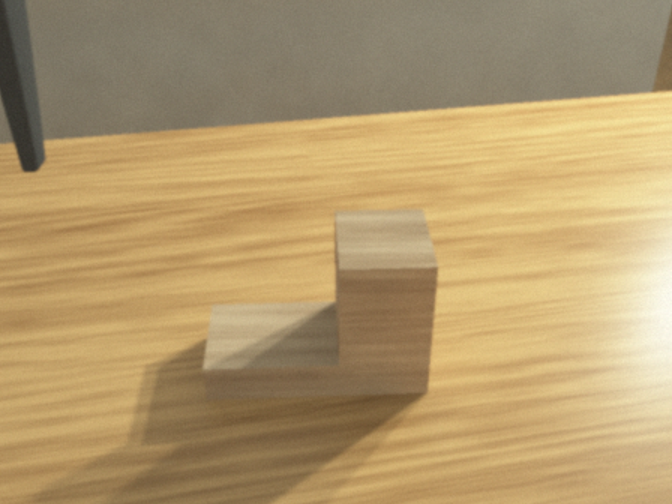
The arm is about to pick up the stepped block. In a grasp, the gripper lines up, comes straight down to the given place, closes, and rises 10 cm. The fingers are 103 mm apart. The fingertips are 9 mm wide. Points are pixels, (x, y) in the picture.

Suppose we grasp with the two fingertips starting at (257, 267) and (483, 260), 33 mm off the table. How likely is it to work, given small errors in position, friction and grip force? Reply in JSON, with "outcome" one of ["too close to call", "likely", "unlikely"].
{"outcome": "too close to call"}
